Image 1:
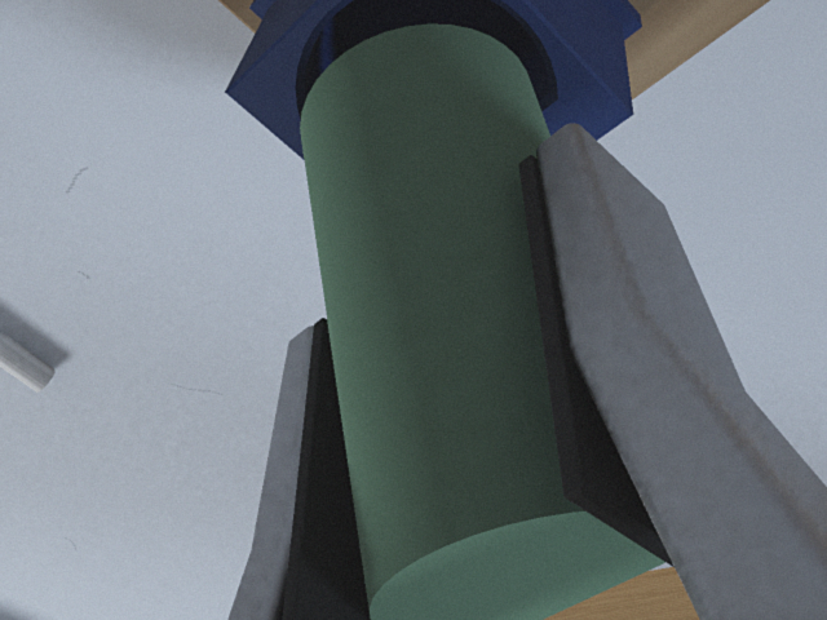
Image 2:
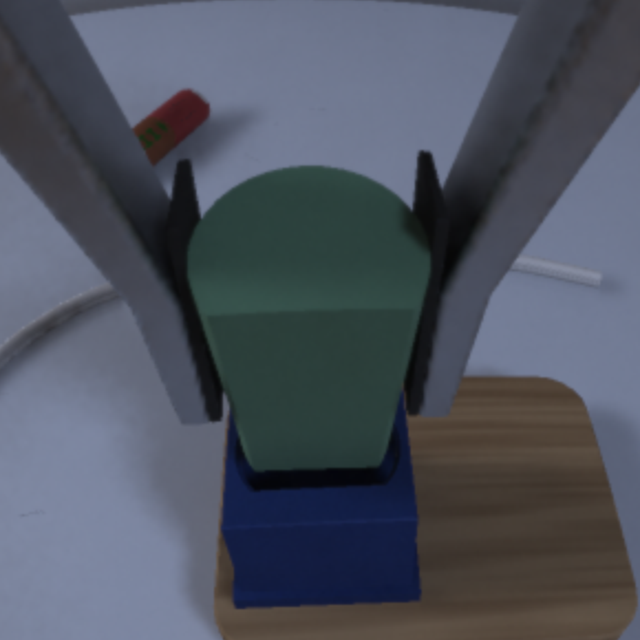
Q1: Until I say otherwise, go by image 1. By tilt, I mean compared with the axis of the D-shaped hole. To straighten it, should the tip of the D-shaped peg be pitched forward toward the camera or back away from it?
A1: The tip should be pitched back away from the camera.

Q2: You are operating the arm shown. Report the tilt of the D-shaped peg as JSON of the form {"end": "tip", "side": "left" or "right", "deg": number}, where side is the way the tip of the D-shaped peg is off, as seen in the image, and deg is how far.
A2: {"end": "tip", "side": "left", "deg": 18}

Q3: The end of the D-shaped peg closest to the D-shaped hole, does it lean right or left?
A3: It leans left.

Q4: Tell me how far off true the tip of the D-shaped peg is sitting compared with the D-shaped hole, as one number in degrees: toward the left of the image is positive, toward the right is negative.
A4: 18°
